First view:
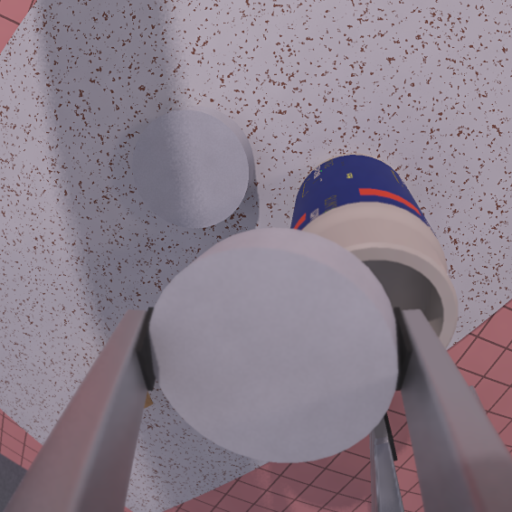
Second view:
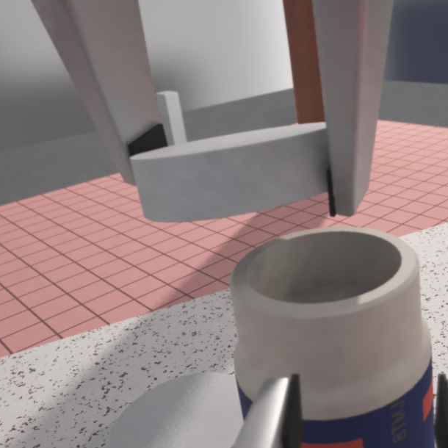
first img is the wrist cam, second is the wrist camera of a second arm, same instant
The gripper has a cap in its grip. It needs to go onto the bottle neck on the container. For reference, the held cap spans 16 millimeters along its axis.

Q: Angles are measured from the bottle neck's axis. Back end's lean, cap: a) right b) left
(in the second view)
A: b
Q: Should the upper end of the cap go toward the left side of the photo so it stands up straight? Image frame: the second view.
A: No
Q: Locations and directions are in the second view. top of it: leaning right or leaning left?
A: left
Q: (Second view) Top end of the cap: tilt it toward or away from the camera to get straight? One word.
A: toward
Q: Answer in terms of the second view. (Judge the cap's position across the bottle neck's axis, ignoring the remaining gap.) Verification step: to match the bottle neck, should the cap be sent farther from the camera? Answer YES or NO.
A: NO
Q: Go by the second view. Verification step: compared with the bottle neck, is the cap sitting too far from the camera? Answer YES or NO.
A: YES
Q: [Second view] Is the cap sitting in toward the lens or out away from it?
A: out
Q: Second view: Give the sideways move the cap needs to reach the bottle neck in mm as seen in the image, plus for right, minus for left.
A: +19 mm
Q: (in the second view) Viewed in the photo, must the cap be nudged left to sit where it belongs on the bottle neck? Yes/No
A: No
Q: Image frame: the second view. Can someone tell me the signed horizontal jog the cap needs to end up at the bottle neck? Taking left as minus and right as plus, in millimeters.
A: +19 mm
